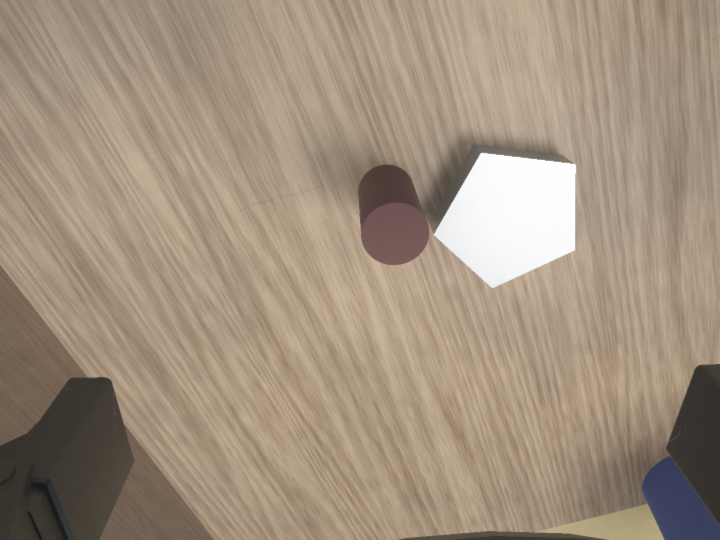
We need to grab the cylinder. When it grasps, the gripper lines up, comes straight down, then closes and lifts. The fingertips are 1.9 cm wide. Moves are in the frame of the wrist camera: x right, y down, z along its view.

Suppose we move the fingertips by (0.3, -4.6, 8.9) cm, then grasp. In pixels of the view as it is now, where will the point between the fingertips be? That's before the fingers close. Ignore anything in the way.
(390, 216)

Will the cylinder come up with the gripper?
No.

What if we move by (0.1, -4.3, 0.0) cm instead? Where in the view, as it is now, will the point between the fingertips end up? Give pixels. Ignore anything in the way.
(408, 187)

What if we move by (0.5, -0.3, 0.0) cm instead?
(430, 399)
